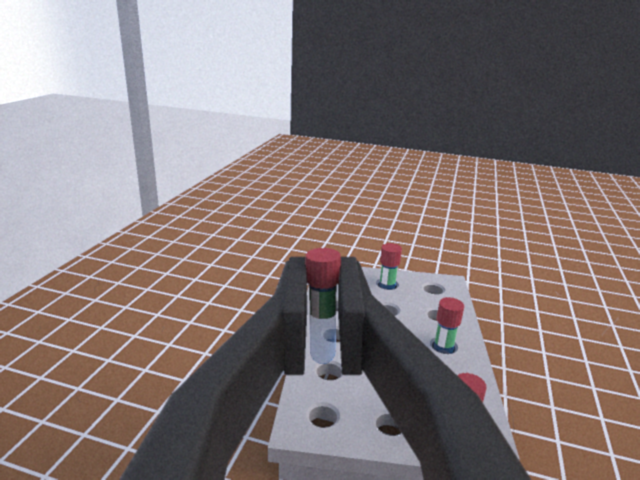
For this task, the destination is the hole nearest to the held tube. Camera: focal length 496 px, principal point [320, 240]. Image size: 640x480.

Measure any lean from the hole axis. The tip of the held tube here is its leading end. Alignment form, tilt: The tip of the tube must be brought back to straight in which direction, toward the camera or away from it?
The tip must be brought back 3° away from the camera.
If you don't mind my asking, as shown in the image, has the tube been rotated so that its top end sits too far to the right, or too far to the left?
Its top end sits 3° too far to the left.
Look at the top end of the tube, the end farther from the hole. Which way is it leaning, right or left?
Left
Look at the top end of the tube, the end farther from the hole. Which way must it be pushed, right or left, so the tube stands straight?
Right
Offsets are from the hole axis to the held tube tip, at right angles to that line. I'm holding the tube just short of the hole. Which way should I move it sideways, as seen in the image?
Right.
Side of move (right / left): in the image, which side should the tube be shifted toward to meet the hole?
Right
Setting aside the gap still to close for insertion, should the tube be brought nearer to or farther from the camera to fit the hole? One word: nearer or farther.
farther
